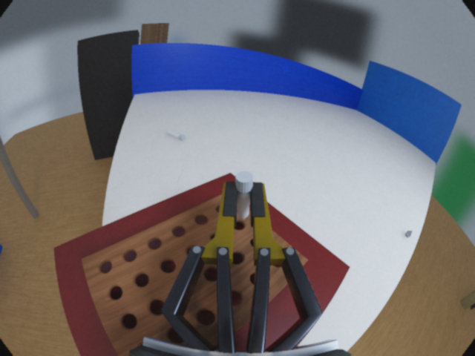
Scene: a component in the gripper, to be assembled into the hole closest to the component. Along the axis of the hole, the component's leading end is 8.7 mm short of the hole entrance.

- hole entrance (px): [238, 224]
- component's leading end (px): [243, 218]
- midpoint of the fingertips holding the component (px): [244, 187]
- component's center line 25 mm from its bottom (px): [243, 202]
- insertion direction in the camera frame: [-0.14, 0.79, 0.60]
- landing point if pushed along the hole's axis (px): [241, 224]
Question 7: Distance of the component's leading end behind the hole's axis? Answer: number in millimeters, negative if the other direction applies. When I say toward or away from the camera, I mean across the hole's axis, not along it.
0.7
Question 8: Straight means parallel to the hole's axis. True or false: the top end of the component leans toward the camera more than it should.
True
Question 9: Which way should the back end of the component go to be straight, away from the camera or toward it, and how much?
Away from the camera, 6 degrees.
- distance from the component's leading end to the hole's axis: 3.1 mm
